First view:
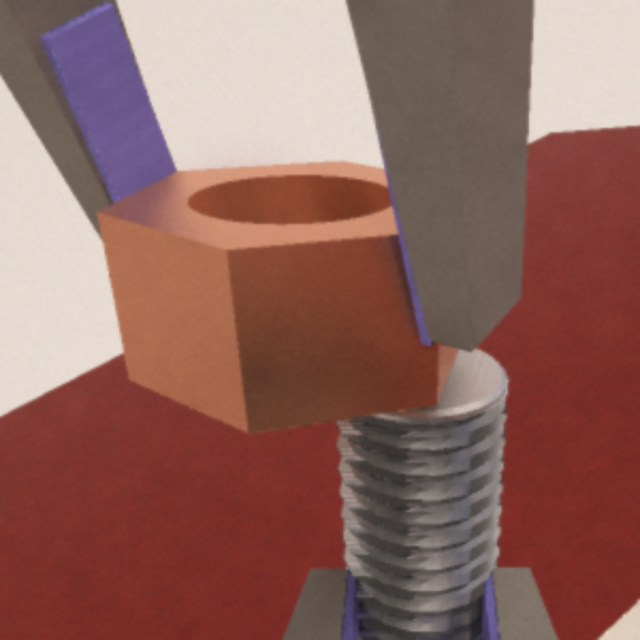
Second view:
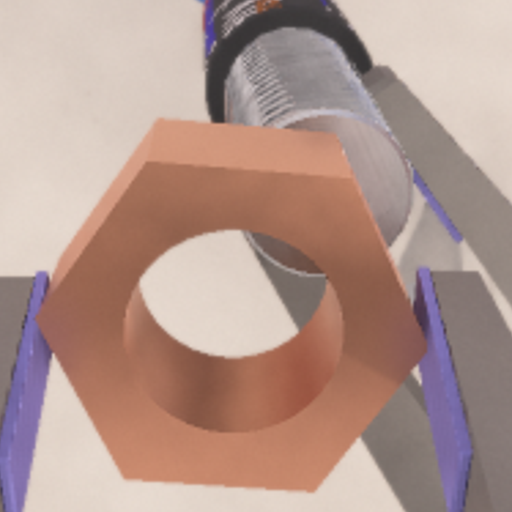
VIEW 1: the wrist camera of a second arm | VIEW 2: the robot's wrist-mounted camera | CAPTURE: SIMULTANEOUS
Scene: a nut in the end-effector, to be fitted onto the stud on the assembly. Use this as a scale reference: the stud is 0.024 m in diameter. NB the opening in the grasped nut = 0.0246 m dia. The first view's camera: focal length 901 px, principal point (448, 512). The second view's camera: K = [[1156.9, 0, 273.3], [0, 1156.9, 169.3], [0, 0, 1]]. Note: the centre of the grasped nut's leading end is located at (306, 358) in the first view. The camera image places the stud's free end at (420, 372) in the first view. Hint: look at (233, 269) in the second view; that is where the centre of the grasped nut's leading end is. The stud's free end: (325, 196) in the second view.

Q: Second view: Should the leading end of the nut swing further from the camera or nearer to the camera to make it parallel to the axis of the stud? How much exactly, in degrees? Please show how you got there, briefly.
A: If it were straight, the nut would be seen about 23° from end-on
It's seen about 21° from end-on
Its rear end leans 23 - 21 = 2° nearer to the camera, so its leading end points further from the camera
Answer: Nearer, 2°
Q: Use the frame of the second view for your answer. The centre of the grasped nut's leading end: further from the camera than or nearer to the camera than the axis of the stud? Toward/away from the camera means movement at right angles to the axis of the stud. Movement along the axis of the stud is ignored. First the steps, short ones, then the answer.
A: The second view: leading end at (233, 269), stud at (325, 196)
The first view: leading end at (306, 358), stud at (420, 372)
Let g be the gap along the axis, d the offset away from the second view's camera, and s the offset to the right in the second view
s ≈ -13.3 mm
In the second view it looks 5.4 mm out along the axis: 0.34 g + 0.93 d + 0.12 s = 5.4
In the first view it looks 1.7 mm out along the axis: 0.9 g - 0.39 d - 0.18 s = 1.7
Solving: g = 2.1 mm, d = 6.7 mm
Answer: Further
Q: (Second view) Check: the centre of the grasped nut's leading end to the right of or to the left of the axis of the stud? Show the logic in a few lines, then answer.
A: Leading end at (233, 269), stud at (325, 196)
Gap along the axis ≈ 2.1 mm
Pushed straight on, it lands at (233, 263)
Its miss has a component of 102.7 px to the left
Scale that way ≈ 7.71 px/mm
Offset = 102.7 / 7.71 = 13.3 mm
Answer: Left
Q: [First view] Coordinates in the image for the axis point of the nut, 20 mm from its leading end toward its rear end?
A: (294, 200)
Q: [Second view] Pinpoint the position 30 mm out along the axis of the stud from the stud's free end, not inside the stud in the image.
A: (355, 290)
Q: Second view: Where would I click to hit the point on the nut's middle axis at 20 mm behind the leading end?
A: (234, 332)
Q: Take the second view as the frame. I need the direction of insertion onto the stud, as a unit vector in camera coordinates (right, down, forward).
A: [-0.06, -0.30, 0.95]
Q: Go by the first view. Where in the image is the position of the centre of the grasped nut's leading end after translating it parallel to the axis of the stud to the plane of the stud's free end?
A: (307, 373)
